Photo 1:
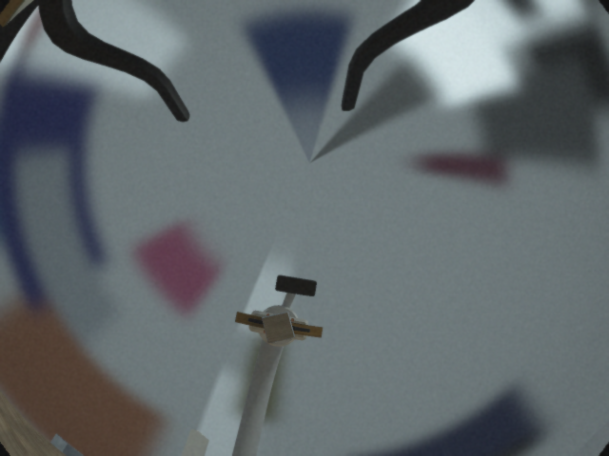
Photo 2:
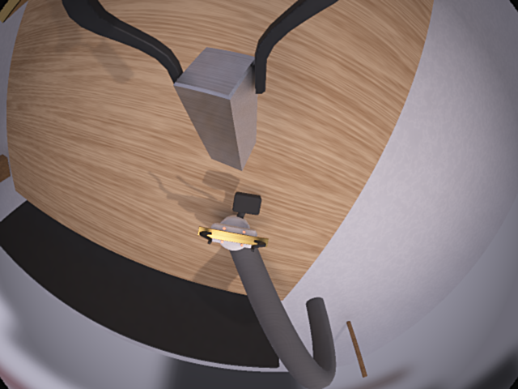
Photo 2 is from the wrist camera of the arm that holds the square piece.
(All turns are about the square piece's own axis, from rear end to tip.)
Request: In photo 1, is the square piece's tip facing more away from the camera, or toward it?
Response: Toward

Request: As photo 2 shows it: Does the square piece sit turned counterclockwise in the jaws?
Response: No

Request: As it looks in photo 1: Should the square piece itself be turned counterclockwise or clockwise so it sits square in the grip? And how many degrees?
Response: 24 degrees clockwise

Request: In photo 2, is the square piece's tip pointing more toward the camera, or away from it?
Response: Away

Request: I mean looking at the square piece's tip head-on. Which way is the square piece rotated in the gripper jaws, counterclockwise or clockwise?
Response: Counterclockwise
